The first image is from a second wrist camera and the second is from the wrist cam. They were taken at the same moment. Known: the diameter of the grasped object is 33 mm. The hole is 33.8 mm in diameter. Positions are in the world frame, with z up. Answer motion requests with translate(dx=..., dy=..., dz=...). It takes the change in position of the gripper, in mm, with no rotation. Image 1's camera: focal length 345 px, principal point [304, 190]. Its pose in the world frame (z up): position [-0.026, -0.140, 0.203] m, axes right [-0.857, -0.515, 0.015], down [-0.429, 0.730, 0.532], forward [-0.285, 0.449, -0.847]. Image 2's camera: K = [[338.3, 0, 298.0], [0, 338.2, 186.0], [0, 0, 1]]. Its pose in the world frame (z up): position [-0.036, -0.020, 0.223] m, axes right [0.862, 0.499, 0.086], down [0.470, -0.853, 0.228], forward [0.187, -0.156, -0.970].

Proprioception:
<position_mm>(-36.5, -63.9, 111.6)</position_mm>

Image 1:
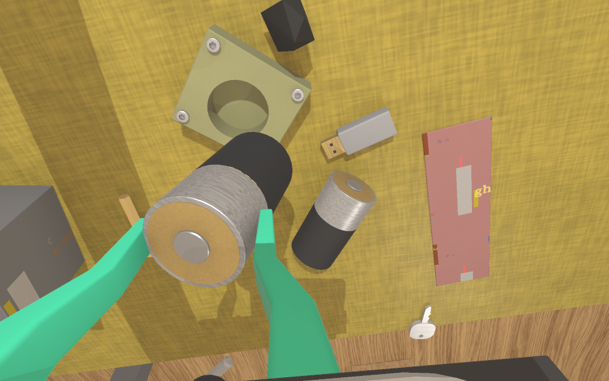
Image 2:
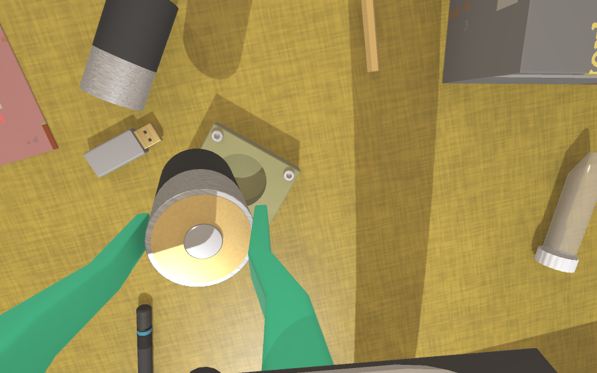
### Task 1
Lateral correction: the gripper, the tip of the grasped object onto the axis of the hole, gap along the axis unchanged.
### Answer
translate(dx=17.6, dy=-0.9, dz=0.0)
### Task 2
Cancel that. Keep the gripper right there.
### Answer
translate(dx=0.0, dy=0.0, dz=0.0)
